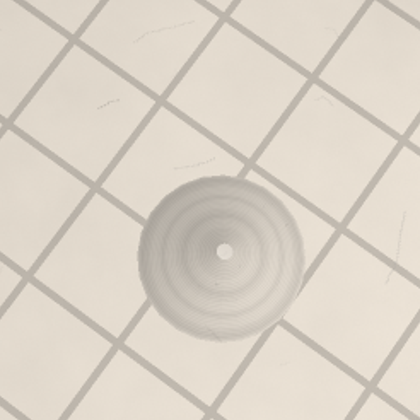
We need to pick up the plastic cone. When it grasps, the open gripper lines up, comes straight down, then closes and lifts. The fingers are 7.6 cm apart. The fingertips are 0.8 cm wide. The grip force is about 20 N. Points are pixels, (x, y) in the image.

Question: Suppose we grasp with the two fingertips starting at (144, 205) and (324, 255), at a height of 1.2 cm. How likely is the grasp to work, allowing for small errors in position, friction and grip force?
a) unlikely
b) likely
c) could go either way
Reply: a
